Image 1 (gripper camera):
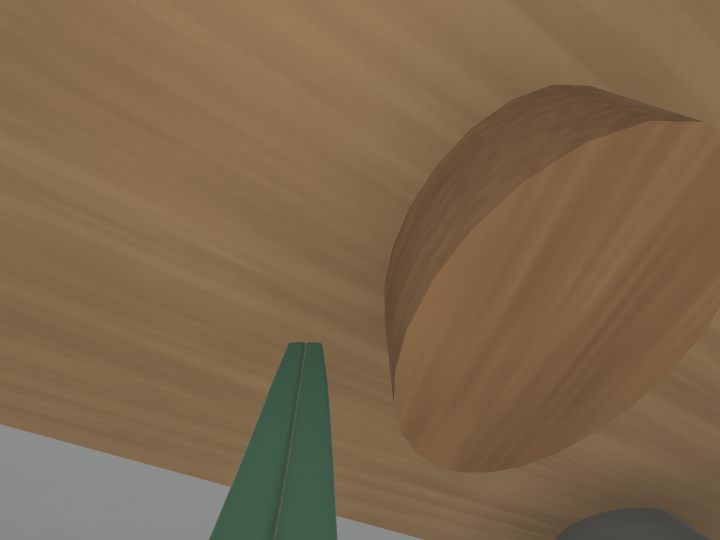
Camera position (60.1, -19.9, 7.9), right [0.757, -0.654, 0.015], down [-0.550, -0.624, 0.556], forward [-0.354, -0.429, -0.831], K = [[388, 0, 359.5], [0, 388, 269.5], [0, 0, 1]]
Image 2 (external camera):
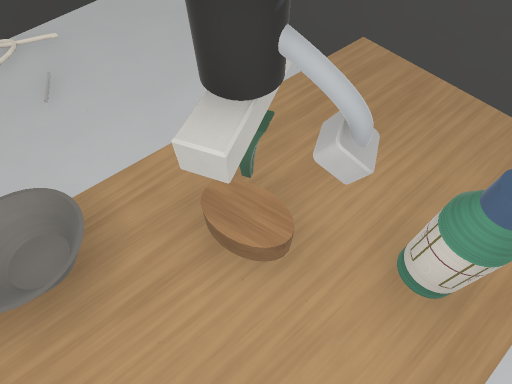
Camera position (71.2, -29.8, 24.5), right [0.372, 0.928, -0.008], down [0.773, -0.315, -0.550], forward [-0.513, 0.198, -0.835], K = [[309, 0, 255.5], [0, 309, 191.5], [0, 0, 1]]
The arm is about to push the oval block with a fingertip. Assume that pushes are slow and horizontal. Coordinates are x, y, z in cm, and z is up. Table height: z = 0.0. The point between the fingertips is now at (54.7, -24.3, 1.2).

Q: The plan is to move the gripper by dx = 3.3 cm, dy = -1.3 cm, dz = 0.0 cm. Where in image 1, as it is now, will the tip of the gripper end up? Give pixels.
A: (453, 314)

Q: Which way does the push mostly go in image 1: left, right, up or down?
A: right

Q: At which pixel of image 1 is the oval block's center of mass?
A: (517, 303)

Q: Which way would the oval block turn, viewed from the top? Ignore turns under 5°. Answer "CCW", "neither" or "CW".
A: neither
